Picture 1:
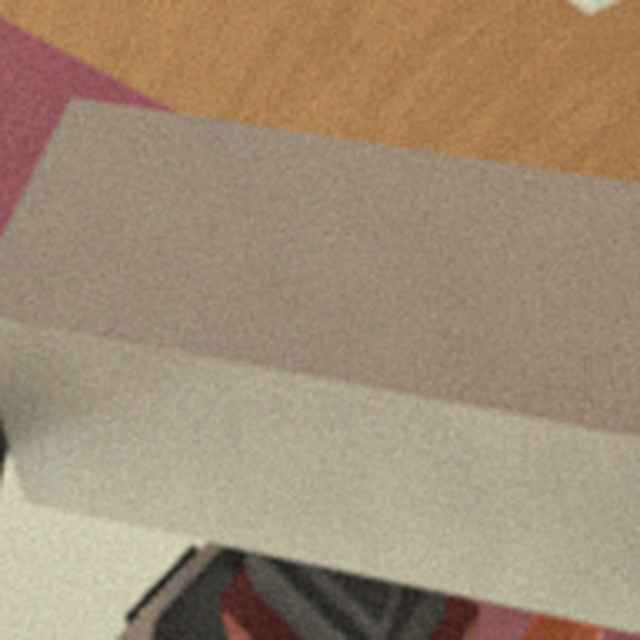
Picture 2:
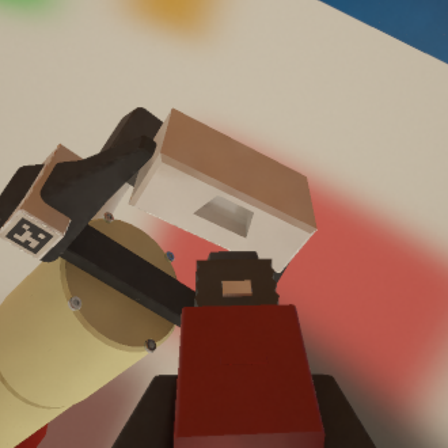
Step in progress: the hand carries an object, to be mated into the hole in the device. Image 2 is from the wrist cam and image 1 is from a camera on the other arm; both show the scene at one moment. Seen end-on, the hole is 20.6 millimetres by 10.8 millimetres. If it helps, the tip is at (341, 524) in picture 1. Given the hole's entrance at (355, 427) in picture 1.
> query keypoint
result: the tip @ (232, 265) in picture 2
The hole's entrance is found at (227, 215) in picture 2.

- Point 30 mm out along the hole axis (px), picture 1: (358, 565)
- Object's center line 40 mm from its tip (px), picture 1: (351, 633)
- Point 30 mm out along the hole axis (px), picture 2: (225, 284)
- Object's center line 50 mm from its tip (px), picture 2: (244, 427)
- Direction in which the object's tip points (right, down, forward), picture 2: [-0.06, -0.36, 0.93]
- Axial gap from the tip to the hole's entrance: 22.2 mm
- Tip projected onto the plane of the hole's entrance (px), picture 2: (233, 216)
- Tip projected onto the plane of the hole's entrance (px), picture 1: (337, 418)

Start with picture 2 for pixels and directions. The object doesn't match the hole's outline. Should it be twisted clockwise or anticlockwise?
clockwise

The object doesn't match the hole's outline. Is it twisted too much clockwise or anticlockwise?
anticlockwise

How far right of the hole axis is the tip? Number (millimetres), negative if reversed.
2.0

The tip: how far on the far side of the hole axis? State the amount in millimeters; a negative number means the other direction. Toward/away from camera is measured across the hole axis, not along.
0.5

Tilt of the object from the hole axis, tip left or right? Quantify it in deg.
Left, 4 degrees

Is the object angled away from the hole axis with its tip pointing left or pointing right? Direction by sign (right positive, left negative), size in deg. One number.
-4

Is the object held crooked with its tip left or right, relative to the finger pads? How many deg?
Left, 4 degrees

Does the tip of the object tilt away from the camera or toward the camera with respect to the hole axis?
Away

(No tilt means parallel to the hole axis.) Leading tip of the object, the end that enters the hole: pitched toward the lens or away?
Away
